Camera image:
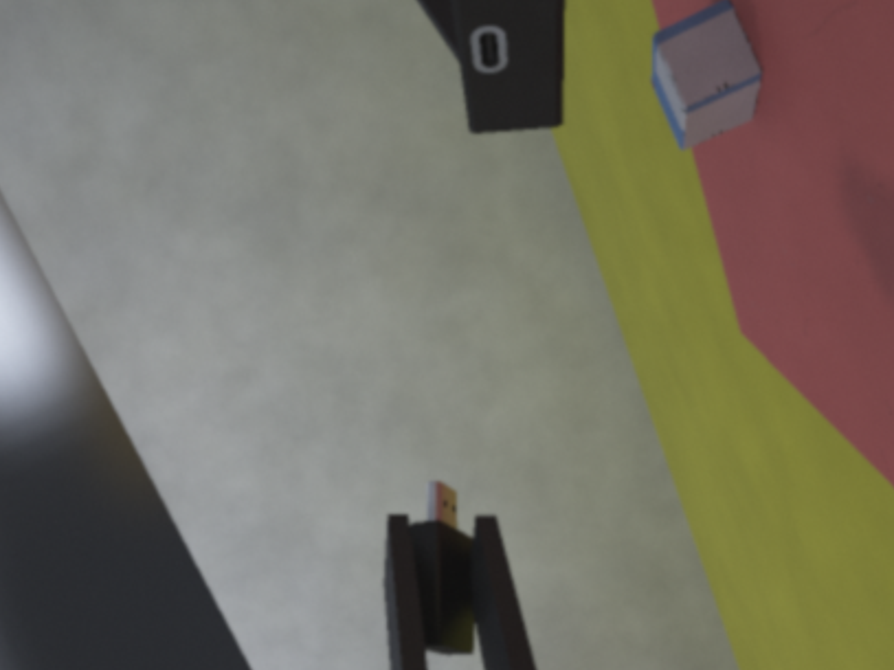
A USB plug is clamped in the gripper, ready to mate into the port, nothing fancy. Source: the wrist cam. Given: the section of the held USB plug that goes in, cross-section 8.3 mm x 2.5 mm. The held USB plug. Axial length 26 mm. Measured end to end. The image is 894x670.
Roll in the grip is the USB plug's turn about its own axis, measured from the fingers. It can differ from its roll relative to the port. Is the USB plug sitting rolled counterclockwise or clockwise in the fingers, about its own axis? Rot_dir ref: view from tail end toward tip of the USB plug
Counterclockwise
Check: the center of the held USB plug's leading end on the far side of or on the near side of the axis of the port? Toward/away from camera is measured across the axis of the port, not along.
Far side
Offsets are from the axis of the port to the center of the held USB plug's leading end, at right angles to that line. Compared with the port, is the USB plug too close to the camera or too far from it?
Too far
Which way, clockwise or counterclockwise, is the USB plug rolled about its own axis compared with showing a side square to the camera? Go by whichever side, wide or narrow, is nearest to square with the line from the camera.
Counterclockwise
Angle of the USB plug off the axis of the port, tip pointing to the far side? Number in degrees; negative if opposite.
1.4
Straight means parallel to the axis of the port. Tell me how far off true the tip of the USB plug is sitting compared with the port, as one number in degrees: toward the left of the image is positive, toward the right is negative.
2.3°
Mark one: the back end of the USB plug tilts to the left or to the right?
right
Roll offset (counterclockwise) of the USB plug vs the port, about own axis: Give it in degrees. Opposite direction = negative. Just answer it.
16.2
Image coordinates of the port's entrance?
[489, 49]
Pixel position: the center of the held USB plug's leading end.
[442, 486]
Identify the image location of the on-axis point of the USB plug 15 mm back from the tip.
[442, 580]
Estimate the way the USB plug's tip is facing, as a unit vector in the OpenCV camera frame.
[0.01, -0.98, 0.18]
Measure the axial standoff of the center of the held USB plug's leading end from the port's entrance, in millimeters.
67.7
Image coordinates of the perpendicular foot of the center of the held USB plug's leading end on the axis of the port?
[477, 471]
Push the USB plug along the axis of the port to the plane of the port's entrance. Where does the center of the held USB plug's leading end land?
[455, 91]
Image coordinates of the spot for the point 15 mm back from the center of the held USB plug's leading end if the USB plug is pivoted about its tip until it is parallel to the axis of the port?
[439, 581]
